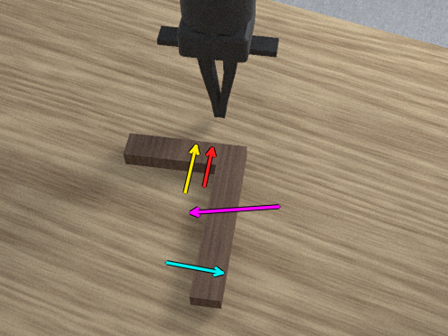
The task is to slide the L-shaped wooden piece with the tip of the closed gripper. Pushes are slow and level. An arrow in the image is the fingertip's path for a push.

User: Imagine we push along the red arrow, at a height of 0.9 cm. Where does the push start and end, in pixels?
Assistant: From (204, 186) to (212, 148)

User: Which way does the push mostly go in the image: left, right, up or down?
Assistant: up

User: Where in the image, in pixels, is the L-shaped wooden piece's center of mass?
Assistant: (202, 195)

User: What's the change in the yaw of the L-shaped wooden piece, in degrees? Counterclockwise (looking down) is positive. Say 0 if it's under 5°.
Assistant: 0
